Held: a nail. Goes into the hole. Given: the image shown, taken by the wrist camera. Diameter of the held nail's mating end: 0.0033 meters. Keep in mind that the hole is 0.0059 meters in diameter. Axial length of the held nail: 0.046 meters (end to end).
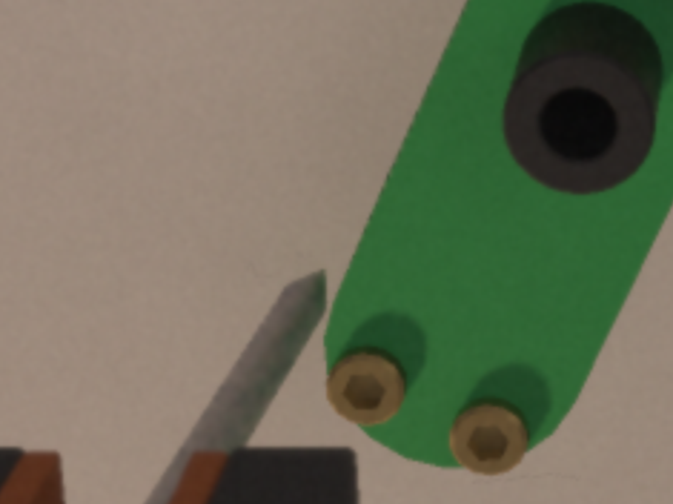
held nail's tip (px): [322, 272]
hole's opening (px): [578, 125]
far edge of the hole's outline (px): [566, 159]
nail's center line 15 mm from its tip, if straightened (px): [278, 370]
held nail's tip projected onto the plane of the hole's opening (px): [359, 189]
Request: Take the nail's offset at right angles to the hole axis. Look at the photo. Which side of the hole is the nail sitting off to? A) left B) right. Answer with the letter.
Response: A
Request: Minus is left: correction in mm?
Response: 14.4 mm
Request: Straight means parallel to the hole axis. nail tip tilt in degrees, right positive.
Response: 4
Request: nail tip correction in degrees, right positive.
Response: -4
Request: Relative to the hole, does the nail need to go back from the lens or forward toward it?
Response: Forward toward the lens, 10.7 mm.
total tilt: 4°
